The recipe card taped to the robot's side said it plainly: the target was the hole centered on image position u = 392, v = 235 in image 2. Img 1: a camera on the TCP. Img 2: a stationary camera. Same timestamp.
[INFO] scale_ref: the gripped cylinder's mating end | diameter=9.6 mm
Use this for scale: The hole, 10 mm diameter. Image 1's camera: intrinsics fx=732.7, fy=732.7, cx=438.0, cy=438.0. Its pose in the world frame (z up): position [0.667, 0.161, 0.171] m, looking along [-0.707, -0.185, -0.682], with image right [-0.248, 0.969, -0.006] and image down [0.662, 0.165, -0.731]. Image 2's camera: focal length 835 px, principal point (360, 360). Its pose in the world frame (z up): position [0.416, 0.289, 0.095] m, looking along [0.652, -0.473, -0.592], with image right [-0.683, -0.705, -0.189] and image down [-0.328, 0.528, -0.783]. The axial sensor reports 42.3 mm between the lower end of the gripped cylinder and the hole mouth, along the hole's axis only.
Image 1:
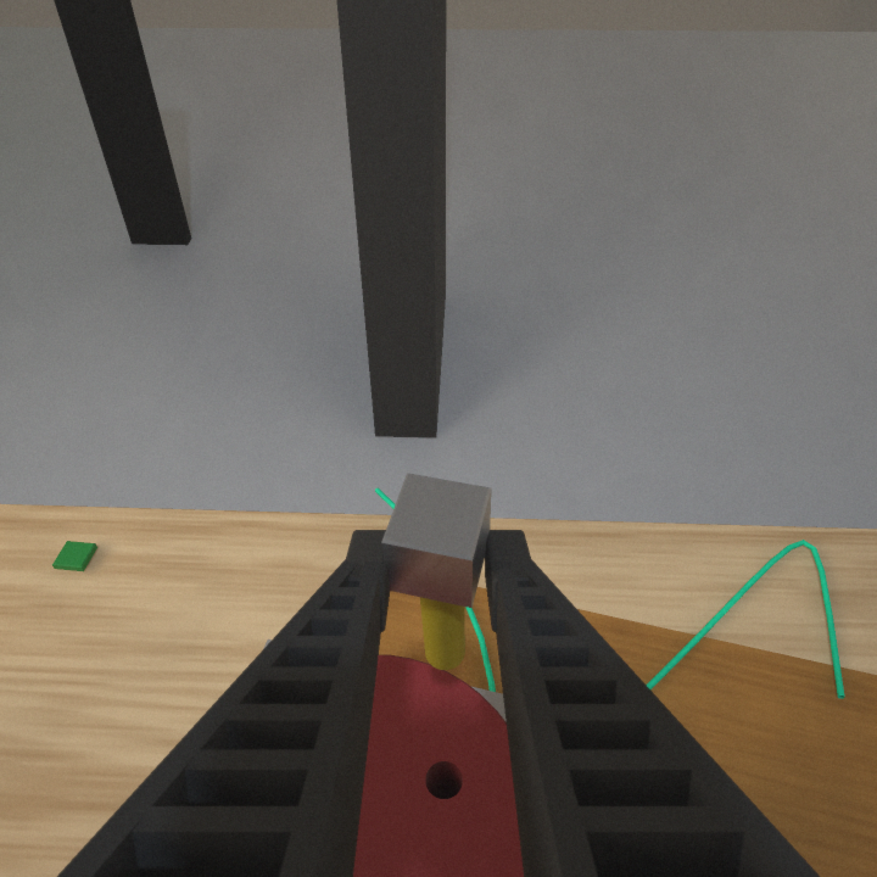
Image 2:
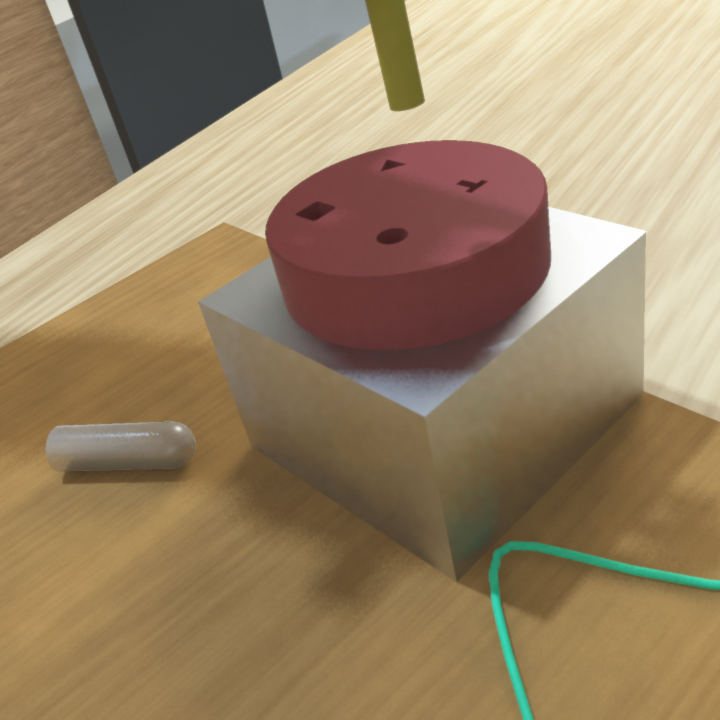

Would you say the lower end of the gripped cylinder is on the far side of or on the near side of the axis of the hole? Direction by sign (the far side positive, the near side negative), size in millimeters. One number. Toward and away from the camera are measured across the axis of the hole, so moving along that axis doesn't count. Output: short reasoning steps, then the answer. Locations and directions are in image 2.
Image 2: tip at (407, 104), hole at (392, 235)
Image 1: tip at (445, 651), hole at (444, 779)
Let g be the gap along the axis, d the offset away from image 2's camera, and s the offset to the right in image 2
s ≈ 10.8 mm
In image 2 it looks 33.5 mm out along the axis: 0.88 g + 0.48 d - 0.01 s = 33.5
In image 1 it looks 0.3 mm across the axis (right is positive): -0.83 d - 0.56 s = 0.3
Solving: g = 42.4 mm, d = -7.6 mm
So: -7.6

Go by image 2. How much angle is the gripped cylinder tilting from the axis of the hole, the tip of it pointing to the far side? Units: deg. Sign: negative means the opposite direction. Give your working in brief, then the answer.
If it were straight, the gripped cylinder would be seen about 70° from end-on
It's seen about 73° from end-on
Its back end leans 73 - 70 = 3° to the far side, so its tip points to the near side
So: -3

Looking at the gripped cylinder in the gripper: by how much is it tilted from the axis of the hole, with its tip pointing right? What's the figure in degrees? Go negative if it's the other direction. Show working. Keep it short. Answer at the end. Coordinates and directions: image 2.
Tip at (407, 104)
20 mm back along its center line: (390, 28)
If it were straight, that would be at (395, 28)
The difference has a component of 4.1 px left
At about 3.95 px/mm, that's 4.1 / 3.95 = 1.0 mm
Its back end leans asin(1.0 / 20) = 3° that way, so its tip points right
So: 3
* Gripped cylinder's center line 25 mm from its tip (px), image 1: (442, 597)
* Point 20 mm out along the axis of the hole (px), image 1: (444, 746)
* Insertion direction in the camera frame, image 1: [0.01, 0.73, 0.68]
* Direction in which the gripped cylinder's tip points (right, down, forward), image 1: [0.03, 0.67, 0.74]
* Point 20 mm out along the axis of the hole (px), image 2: (380, 176)
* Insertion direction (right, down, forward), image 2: [0.19, 0.78, 0.59]
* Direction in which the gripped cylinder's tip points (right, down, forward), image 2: [0.24, 0.81, 0.53]
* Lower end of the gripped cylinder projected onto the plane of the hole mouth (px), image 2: (429, 241)
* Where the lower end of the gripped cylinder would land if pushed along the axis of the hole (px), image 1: (445, 731)
